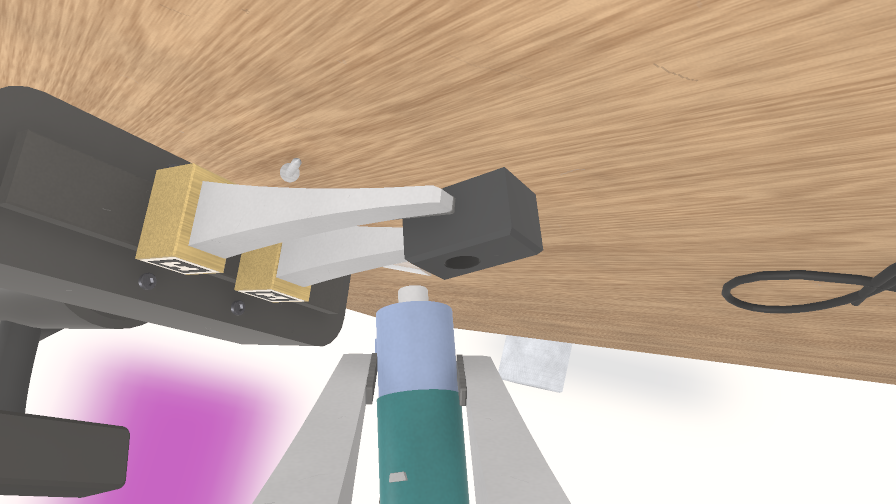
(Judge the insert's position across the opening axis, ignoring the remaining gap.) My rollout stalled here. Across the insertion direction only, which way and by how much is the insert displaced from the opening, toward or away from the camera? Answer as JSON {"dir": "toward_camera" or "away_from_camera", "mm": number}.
{"dir": "away_from_camera", "mm": 8}
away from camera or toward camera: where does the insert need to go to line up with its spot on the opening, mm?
toward camera, 8 mm
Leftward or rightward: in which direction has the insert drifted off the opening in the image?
Leftward
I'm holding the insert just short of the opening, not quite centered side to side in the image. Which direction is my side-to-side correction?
Rightward.
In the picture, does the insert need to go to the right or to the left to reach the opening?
It needs to go to the right.
